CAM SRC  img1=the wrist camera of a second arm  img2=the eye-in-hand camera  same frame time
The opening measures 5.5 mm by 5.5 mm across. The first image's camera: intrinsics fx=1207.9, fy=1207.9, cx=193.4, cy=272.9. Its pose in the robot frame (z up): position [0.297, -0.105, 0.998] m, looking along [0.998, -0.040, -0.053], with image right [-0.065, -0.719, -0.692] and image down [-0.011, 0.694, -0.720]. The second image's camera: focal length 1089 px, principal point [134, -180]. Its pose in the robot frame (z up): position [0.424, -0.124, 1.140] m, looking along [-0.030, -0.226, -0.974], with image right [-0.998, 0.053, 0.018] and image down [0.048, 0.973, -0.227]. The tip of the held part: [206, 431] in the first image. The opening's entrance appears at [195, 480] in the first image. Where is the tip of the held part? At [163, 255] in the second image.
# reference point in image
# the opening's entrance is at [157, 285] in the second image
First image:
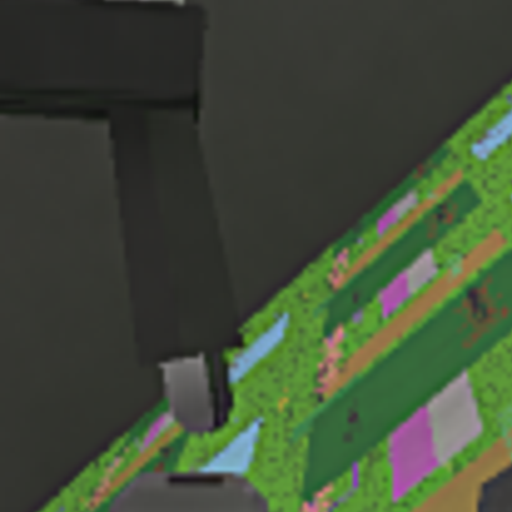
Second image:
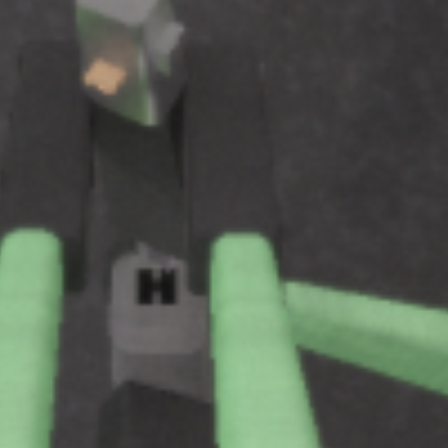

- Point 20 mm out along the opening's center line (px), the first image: [195, 284]
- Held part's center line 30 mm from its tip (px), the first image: [157, 142]
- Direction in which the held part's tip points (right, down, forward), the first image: [0.17, 0.98, -0.06]
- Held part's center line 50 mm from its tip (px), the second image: [129, 42]
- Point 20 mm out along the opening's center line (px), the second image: [155, 192]
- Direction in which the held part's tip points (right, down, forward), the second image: [0.09, 0.73, 0.68]
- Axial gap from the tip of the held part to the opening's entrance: 5.1 mm
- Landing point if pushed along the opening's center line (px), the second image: [164, 278]
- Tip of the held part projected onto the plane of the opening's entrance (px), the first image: [206, 481]
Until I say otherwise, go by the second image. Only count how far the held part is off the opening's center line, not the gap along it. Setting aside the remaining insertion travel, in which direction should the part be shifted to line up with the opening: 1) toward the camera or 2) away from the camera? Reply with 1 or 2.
1
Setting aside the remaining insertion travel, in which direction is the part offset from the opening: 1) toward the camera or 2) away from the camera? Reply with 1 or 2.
2
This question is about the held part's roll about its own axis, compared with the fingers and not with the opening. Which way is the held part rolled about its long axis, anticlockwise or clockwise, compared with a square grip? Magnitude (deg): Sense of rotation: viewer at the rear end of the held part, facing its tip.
Hard to tell from this view: probably between 34° clockwise and 3° clockwise. I'd look again from closer, or from another side.
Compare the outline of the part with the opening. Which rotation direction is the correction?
Counterclockwise
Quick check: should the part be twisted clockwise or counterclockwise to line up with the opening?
counterclockwise
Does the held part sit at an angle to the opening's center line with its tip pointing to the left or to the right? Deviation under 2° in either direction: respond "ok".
Right
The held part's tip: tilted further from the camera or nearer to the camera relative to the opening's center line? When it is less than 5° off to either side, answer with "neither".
Further
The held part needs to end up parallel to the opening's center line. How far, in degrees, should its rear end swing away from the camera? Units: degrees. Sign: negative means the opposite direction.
+10
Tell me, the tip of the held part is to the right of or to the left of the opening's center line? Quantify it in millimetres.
Right, 1.0 mm
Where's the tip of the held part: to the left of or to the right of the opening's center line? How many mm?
Right, 1.0 mm
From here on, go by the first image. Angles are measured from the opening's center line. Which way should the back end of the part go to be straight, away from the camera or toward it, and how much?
Toward the camera, 4 degrees.
